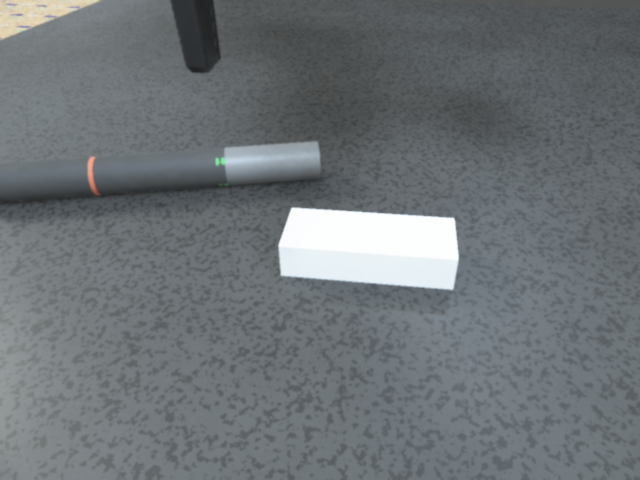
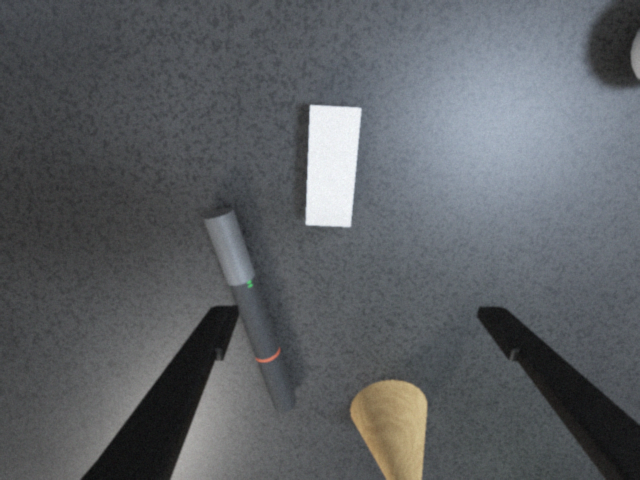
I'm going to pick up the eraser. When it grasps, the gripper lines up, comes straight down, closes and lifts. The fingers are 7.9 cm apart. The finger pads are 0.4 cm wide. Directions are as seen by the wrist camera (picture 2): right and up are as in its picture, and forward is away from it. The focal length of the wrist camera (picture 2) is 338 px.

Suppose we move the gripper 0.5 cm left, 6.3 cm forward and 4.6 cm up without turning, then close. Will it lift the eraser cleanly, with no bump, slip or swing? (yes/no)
yes

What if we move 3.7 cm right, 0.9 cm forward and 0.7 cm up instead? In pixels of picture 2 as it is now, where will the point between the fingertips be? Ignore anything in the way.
[459, 285]

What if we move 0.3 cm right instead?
[369, 310]
